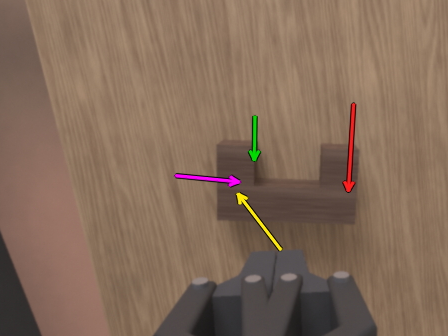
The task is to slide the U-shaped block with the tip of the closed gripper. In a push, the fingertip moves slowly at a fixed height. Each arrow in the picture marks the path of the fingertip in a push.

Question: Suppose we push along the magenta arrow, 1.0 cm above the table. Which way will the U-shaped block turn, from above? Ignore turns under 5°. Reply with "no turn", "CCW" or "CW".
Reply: no turn
